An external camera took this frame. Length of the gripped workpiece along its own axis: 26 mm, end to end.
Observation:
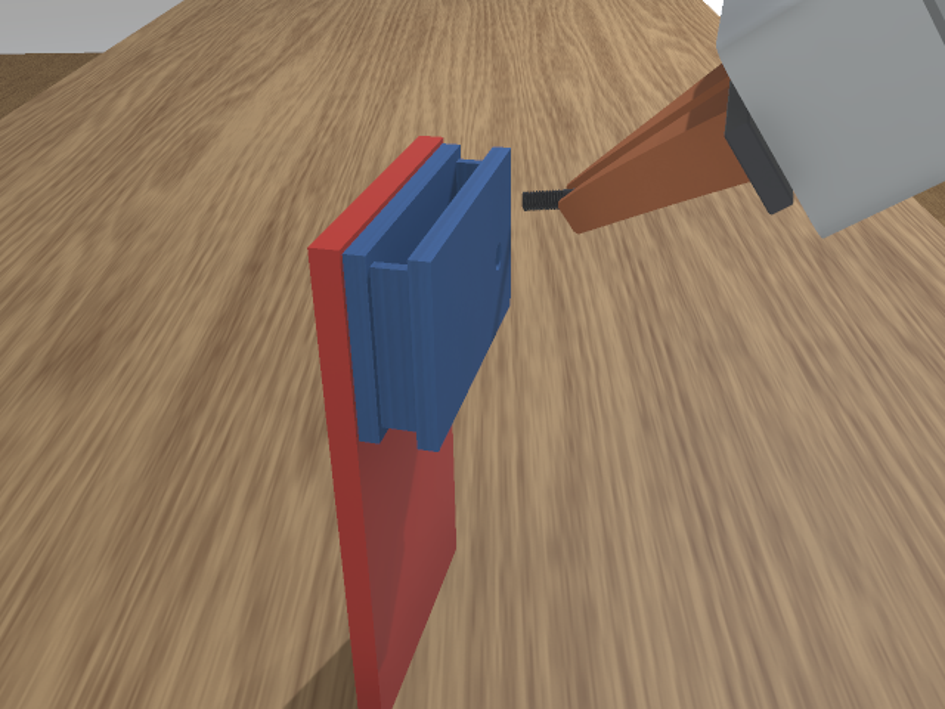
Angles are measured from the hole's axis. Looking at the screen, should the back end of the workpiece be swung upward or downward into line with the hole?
downward
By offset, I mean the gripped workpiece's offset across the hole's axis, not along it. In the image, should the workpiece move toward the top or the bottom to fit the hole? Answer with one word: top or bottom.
bottom
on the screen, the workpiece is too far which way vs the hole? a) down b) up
b
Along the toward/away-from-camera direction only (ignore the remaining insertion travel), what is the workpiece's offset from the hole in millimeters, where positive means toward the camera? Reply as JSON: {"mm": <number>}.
{"mm": -18.4}
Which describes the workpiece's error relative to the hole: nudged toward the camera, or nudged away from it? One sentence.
It's nudged away from the camera.
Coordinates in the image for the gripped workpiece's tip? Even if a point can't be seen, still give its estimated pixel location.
(523, 201)
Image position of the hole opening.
(498, 256)
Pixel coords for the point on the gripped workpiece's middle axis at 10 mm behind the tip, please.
(557, 199)
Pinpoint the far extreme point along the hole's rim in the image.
(501, 256)
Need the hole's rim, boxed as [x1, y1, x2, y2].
[495, 244, 501, 268]
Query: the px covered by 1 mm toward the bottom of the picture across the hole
3.6
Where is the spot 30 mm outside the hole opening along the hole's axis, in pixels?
(606, 266)
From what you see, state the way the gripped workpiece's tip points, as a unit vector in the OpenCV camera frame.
[-0.95, 0.00, 0.30]
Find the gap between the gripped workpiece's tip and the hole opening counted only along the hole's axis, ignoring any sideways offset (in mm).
2.2 mm
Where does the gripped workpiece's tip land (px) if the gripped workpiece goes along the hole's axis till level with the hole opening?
(516, 200)
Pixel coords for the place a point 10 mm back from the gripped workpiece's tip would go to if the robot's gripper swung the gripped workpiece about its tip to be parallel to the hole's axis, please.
(557, 203)
